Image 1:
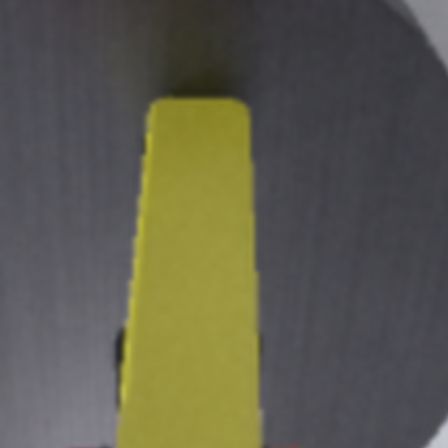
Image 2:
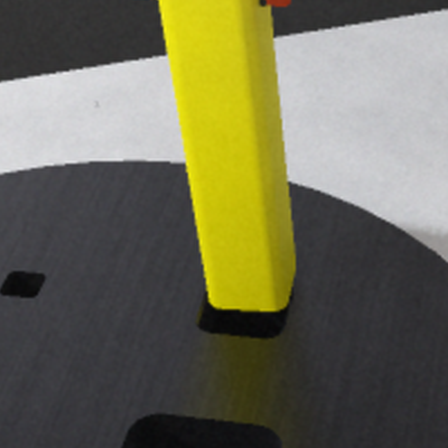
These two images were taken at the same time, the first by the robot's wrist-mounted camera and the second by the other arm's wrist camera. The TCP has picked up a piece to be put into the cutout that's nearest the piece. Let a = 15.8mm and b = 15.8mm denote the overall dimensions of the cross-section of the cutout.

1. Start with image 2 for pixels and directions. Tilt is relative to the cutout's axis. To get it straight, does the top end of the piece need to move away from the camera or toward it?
Away
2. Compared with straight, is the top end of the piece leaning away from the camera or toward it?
Toward
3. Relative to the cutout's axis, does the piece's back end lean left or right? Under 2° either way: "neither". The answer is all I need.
Left
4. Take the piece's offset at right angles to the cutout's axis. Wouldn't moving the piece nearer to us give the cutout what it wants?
Yes
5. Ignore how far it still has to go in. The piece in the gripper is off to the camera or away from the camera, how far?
Away from the camera, 6.0 mm.
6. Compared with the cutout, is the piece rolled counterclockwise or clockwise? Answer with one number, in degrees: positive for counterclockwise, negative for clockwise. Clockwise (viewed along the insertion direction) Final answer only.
0
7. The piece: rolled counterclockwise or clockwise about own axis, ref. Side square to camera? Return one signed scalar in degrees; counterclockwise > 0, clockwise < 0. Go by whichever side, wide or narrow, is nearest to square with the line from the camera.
-16
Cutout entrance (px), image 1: (194, 171)
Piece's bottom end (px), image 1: (198, 140)
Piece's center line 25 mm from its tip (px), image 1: (195, 242)
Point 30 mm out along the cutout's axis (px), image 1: (203, 283)
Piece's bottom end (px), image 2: (253, 282)
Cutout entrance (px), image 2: (245, 307)
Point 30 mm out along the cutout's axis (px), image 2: (239, 173)
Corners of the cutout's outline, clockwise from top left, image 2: (213, 277), (293, 285), (279, 338), (195, 329)
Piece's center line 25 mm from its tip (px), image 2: (239, 179)
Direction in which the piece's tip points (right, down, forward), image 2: [0.10, 0.68, 0.73]
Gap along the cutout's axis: 0.11 cm
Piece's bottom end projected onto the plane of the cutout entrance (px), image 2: (253, 286)
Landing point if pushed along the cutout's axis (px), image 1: (198, 136)
